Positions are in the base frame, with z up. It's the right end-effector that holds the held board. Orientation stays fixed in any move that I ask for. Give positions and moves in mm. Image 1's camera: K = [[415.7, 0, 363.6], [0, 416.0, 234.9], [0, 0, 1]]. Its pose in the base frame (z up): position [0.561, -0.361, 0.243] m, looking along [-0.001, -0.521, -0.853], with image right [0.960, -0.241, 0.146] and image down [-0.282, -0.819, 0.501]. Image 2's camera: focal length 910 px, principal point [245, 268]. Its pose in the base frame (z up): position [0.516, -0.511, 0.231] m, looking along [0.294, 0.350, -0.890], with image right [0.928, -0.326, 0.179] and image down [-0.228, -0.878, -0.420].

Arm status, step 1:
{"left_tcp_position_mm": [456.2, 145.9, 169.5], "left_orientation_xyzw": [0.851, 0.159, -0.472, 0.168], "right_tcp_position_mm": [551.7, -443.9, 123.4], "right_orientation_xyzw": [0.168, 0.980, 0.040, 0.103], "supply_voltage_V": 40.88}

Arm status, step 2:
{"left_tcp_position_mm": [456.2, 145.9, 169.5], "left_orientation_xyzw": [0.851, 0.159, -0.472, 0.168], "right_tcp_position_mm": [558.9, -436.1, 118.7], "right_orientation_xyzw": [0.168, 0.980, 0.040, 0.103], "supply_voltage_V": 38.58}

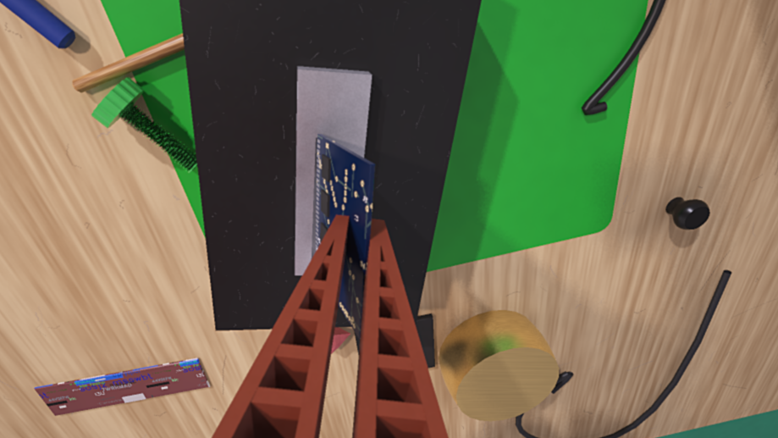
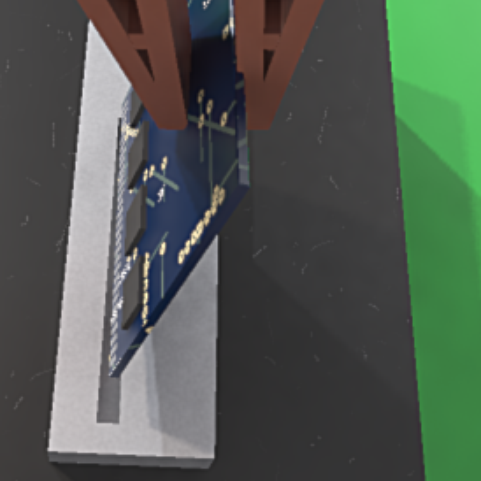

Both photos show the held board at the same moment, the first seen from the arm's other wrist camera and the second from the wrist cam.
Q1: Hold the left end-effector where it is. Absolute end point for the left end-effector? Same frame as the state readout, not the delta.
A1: [456.2, 145.9, 169.5]

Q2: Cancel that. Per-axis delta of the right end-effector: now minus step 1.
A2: [7.2, 7.8, -4.7]
